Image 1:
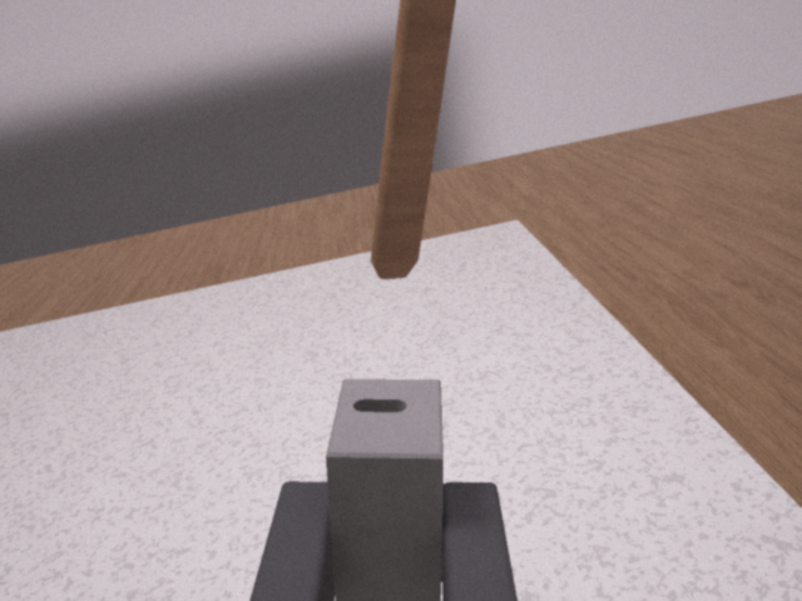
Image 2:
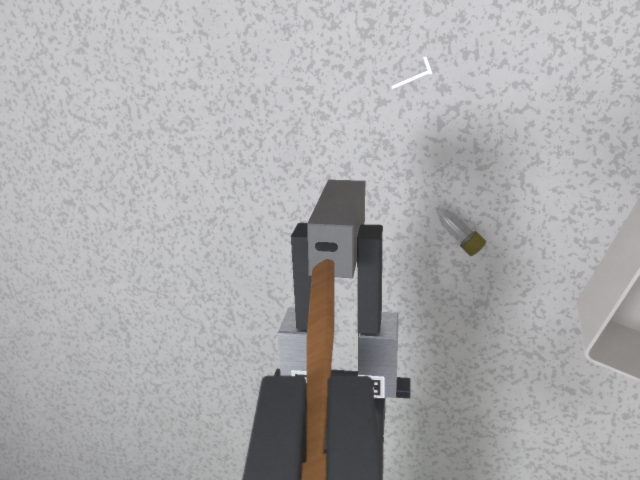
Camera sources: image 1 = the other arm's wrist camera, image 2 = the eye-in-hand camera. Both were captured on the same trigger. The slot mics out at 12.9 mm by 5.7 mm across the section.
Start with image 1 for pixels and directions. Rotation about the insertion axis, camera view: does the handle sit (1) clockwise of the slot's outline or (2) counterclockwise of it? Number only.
2

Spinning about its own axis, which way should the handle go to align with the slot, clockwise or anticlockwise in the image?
It should go clockwise.

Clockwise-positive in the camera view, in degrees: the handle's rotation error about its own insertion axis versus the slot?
-31°

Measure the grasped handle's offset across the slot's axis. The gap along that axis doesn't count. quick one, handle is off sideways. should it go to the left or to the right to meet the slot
to the left

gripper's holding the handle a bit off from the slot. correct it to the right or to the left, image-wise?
to the left

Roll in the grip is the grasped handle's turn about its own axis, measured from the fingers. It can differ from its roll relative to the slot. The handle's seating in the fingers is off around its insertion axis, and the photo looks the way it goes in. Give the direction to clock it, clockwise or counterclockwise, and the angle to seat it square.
clockwise, 31°

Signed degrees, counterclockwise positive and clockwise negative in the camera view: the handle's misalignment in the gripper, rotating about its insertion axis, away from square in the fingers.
31°

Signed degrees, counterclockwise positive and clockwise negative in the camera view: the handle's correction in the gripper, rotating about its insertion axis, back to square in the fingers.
-31°

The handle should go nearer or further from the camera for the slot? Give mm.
Nearer, 5.2 mm.

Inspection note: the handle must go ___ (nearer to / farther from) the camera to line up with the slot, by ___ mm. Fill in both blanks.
Nearer to, 5.2 mm

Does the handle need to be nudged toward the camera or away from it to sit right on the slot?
Toward it

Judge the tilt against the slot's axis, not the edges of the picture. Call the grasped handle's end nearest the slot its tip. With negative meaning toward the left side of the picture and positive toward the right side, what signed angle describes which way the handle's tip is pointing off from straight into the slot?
-8°
